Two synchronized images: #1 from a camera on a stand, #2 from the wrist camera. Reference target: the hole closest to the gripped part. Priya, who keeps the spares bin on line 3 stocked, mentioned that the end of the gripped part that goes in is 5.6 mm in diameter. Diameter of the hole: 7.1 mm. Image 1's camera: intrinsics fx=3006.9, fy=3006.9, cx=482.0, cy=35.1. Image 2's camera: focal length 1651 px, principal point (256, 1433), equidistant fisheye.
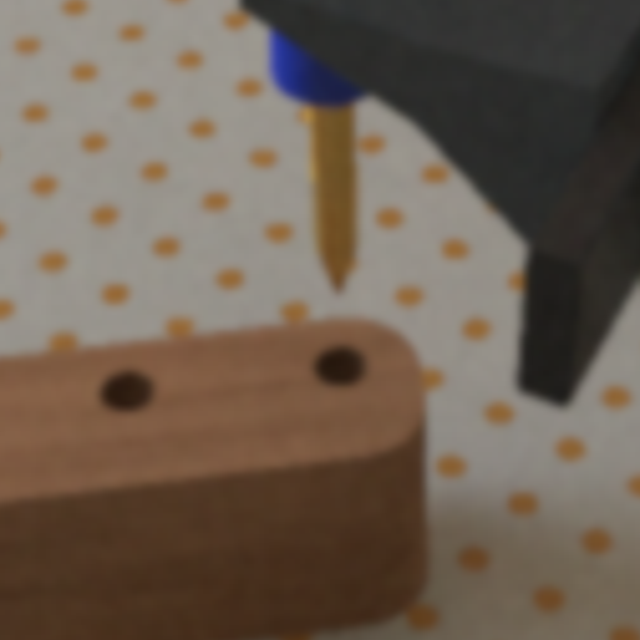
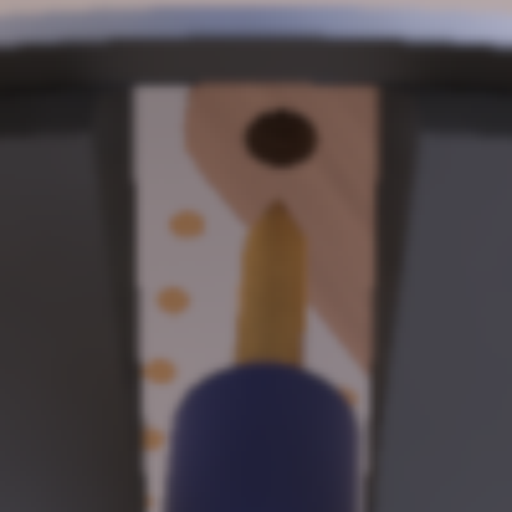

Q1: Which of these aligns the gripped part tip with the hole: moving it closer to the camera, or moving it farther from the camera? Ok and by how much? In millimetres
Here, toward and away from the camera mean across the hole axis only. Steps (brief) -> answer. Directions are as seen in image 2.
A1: Image 2: tip at (277, 201), hole at (281, 139)
Image 1: tip at (338, 292), hole at (340, 366)
Let g be the gap along the axis, d the offset away from image 2's camera, and s the offset to the right in image 2
s ≈ 0.0 mm
In image 2 it looks 6.1 mm out along the axis: 0.46 g + 0.89 d = 6.1
In image 1 it looks 9.2 mm out along the axis: 0.69 g + 0.36 d - 0.63 s = 9.2
Solving: g = 13.4 mm, d = -0.1 mm
Answer: farther, 0.1 mm
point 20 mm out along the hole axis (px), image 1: (336, 253)
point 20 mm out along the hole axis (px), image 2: (275, 237)
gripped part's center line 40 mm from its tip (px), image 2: (263, 459)
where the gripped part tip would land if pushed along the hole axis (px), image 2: (281, 138)
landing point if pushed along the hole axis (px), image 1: (341, 366)

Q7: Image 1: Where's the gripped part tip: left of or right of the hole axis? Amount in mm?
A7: 0.0 mm

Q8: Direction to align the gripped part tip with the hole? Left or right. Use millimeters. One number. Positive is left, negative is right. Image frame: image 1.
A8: 0.0
